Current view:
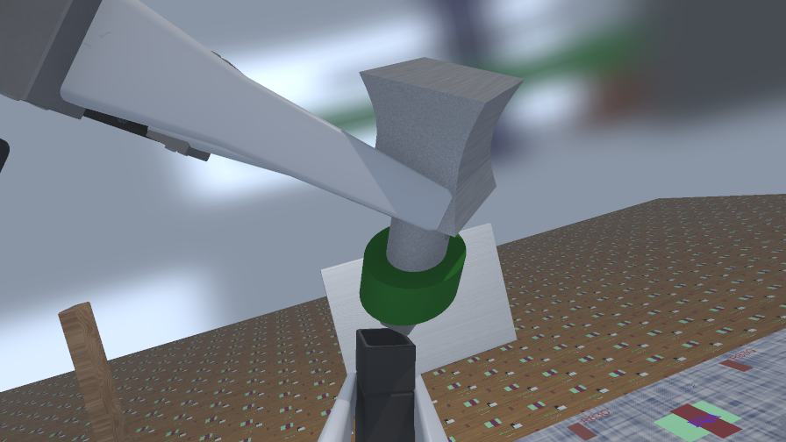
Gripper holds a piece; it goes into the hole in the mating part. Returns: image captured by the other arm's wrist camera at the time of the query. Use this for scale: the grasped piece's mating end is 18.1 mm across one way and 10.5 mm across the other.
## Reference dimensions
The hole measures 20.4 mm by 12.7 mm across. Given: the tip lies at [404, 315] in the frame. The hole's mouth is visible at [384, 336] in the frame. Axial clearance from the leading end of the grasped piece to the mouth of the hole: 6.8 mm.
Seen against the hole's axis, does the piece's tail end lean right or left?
Right

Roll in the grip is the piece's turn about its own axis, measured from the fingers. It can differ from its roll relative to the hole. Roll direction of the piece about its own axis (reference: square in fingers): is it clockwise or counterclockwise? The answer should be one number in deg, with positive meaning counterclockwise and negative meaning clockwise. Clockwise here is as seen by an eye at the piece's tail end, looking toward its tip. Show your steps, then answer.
Across its tip, its midline runs from [391, 309] to [418, 321]
Square in the fingers, that would run from [390, 311] to [419, 318]
So it's rolled about 15° clockwise
Answer: -15

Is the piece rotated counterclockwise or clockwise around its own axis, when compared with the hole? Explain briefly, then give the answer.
Across its tip, its midline runs from [391, 309] to [418, 321]
Matched to the hole, that would run from [390, 315] to [419, 314]
So it's rolled about 36° clockwise
Answer: Clockwise

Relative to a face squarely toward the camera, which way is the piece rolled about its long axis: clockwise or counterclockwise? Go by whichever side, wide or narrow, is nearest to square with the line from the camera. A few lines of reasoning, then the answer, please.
Across its tip, its midline runs from [391, 309] to [418, 321]
Square to the camera, that would run from [390, 312] to [419, 318]
So it's rolled about 18° clockwise
Answer: Clockwise

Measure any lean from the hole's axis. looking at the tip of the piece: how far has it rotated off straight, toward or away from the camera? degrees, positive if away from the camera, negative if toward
+28°

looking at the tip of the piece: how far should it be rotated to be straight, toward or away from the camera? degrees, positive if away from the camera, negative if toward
-28°

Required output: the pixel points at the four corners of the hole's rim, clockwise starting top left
[360, 329], [396, 328], [410, 344], [369, 346]

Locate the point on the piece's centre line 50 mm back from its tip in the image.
[431, 174]

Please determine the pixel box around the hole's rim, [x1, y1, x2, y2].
[360, 328, 410, 346]

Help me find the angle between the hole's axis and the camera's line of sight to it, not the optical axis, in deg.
75°

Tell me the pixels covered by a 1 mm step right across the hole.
3.1

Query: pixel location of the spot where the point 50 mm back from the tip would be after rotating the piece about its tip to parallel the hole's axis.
[406, 162]

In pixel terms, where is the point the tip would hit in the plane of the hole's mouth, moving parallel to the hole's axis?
[404, 335]

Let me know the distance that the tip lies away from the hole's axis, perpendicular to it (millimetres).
6.9 mm
